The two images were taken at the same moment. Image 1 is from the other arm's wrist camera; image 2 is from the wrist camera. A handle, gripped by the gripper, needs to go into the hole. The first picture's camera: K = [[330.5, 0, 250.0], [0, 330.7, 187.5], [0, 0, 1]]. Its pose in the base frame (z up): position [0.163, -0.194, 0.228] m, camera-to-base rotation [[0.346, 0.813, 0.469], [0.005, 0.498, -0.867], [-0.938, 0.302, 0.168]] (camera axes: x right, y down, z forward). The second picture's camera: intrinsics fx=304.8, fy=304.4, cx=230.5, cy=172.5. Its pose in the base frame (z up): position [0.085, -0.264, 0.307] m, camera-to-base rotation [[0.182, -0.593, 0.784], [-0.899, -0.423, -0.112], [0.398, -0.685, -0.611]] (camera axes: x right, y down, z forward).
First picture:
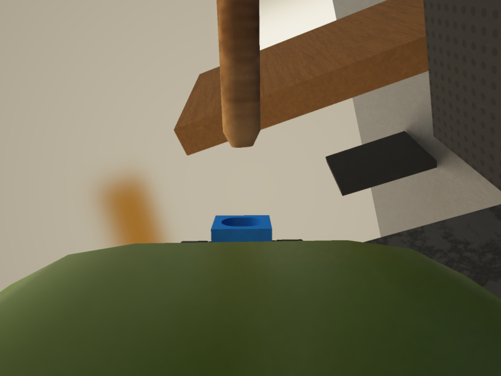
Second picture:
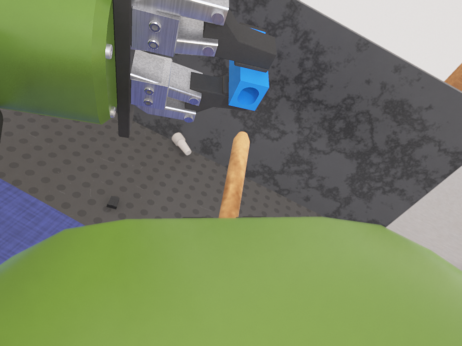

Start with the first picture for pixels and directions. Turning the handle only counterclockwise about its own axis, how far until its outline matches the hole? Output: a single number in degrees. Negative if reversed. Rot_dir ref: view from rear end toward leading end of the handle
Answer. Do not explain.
-17

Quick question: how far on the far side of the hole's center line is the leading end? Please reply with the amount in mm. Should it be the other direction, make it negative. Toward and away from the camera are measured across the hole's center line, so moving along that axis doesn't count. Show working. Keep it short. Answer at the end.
The first picture: leading end at (242, 145), hole at (242, 221)
The second picture: leading end at (242, 136), hole at (248, 96)
Let g be the gap along the axis, d the offset away from the first picture's camera, and s the offset to the right in the first picture
s ≈ 0.3 mm
In the first picture it looks 20.3 mm out along the axis: 0.95 g + 0.3 d = 20.3
In the second picture it looks -2.7 mm across the axis (right is positive): 0.94 d - 0.35 s = -2.7
Solving: g = 22.2 mm, d = -2.8 mm
=> -2.8

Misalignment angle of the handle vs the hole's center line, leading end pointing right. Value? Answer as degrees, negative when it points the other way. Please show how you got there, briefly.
Leading end at (242, 145)
30 mm back along its center line: (238, 21)
If it were straight, that would be at (240, 25)
The difference has a component of 2.2 px left
At about 4.1 px/mm, that's 2.2 / 4.1 = 0.5 mm
Its rear end leans asin(0.5 / 30) = 1° that way, so its leading end points right
=> 1

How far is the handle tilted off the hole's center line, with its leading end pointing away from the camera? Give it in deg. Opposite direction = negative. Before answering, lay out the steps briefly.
Leading end at (242, 145)
30 mm back along its center line: (238, 21)
If it were straight, that would be at (240, 25)
The difference has a component of 5.6 px closer to the camera
At about 1.18 px/mm, that's 5.6 / 1.18 = 4.7 mm
Its rear end leans asin(4.7 / 30) = 9° that way, so its leading end points farther from the camera
=> 9
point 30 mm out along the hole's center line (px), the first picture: (240, 116)
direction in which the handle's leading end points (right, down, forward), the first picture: [0.02, 0.94, 0.35]
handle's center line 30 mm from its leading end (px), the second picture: (231, 199)
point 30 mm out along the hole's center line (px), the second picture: (249, 152)
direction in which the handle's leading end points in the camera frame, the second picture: [0.15, -0.84, 0.52]
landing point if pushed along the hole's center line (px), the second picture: (242, 95)
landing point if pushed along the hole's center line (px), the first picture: (243, 224)

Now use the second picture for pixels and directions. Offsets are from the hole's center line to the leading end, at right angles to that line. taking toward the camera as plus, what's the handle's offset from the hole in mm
+0.7 mm

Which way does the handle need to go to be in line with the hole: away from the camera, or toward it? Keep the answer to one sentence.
It needs to go away from the camera.
